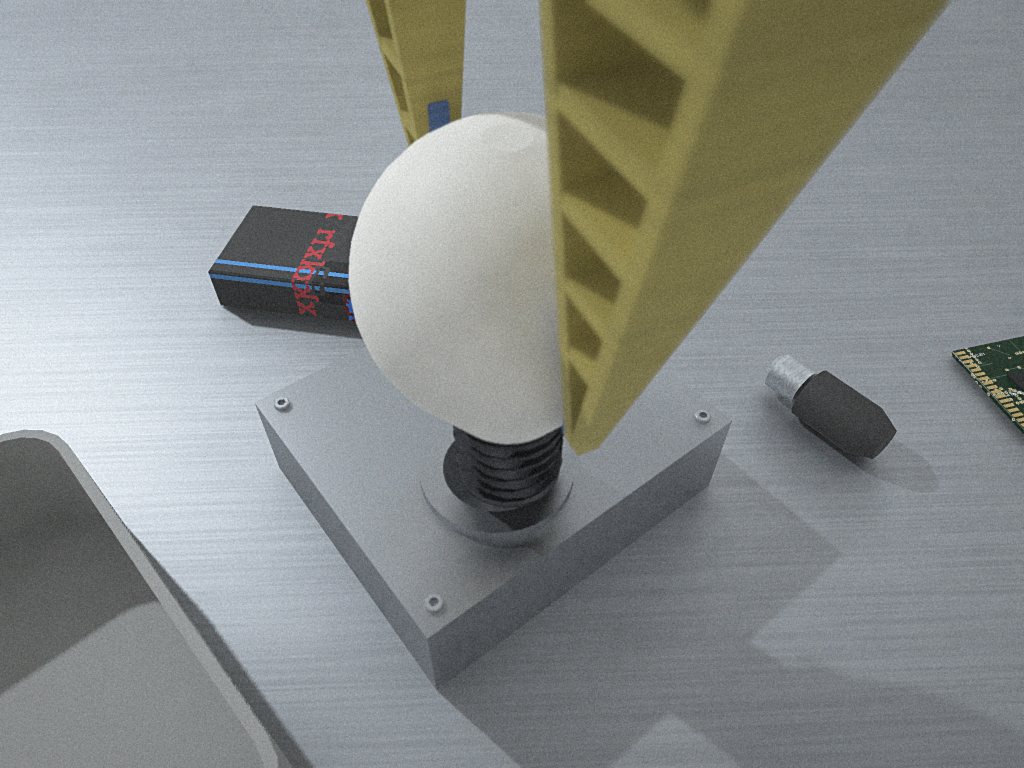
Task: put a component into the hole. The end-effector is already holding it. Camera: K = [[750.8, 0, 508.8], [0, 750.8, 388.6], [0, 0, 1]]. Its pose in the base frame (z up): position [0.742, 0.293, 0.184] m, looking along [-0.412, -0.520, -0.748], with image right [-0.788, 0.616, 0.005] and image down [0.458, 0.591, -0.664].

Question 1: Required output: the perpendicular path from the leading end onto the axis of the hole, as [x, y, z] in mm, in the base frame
[1.8, -2.7, 0.0]
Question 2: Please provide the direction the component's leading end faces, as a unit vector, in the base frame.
[-0.01, 0.00, -1.00]
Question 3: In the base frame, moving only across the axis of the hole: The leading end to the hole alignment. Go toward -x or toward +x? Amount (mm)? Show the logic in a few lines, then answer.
Move to the right ≈ -3.0 mm, along [-0.79, 0.61, 0.00]
Move further from the camera ≈ 1.1 mm, along [-0.61, -0.79, 0.00]
x: -3.0 × -0.79 + 1.1 × -0.61 = 1.7 mm
Answer: +x, 1.7 mm
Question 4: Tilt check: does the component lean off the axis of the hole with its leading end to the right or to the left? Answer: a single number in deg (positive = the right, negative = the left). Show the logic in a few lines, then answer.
Leading end at (509, 465)
50 mm back along its center line: (508, 315)
If it were straight, that would be at (510, 314)
The difference has a component of 2.1 px to the left
At about 5.16 px/mm, that's 2.1 / 5.16 = 0.4 mm
Its rear end leans asin(0.4 / 50) = 0° that way
Answer: 0
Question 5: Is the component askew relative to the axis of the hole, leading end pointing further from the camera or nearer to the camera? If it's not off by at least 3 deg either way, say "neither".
neither
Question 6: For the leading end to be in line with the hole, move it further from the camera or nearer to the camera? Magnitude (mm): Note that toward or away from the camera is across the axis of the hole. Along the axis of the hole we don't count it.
further, 1.1 mm
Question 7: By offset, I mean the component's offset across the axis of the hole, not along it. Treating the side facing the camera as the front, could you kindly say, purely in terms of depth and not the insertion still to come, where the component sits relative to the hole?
In front of it
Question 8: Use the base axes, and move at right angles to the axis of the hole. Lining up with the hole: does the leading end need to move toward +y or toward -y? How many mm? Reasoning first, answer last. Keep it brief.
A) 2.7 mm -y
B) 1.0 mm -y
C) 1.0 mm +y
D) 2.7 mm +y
Move to the right ≈ -3.0 mm, along [-0.79, 0.61, 0.00]
Move further from the camera ≈ 1.1 mm, along [-0.61, -0.79, 0.00]
y: -3.0 × 0.61 + 1.1 × -0.79 = -2.7 mm
Answer: A
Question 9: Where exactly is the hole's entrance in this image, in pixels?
(496, 465)
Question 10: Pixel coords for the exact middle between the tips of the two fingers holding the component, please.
(503, 323)
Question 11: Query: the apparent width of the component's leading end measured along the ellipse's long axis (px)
96 px
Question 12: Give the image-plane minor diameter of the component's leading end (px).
79 px
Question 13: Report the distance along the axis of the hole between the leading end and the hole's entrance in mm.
1.5 mm
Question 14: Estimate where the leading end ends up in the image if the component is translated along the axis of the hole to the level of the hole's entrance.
(509, 468)
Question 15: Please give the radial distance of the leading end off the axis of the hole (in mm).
3.2 mm
